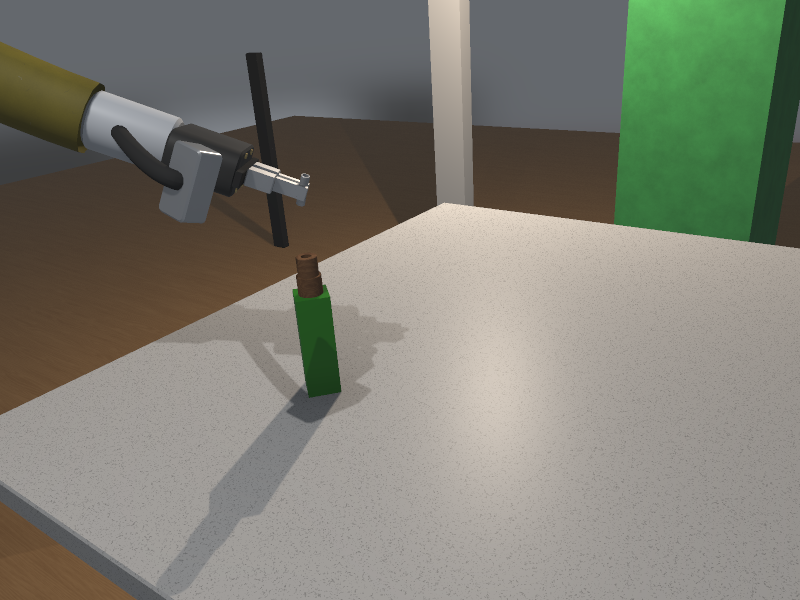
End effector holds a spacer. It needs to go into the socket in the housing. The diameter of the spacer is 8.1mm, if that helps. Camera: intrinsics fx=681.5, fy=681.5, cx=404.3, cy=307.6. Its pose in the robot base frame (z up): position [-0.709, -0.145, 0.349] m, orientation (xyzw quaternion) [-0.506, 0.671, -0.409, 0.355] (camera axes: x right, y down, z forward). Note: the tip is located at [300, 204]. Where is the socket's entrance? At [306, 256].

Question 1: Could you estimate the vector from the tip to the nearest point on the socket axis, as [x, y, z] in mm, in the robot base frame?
[-1.7, 1.1, 0.0]
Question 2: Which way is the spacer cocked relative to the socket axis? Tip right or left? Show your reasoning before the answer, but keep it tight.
Tip at [300, 204]
20 mm back along its center line: [303, 184]
If it were straight, that would be at [297, 182]
The difference has a component of 5.9 px right
At about 1.1 px/mm, that's 5.9 / 1.1 = 5.4 mm
Its rear end leans asin(5.4 / 20) = 16° that way, so its tip points left
=> Left
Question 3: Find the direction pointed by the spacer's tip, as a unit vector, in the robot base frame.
[0.26, 0.25, -0.93]
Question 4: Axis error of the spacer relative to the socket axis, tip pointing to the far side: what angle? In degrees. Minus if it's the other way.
14
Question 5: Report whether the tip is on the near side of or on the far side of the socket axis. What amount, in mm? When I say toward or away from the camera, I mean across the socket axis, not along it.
Hard to tell from this view: somewhere between 6.0 mm to the near side and 7.0 mm to the far side. I'd look again from closer, or from another side.
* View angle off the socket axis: 71°
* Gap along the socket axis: 50.7 mm
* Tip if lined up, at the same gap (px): [299, 204]
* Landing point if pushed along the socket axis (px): [307, 255]
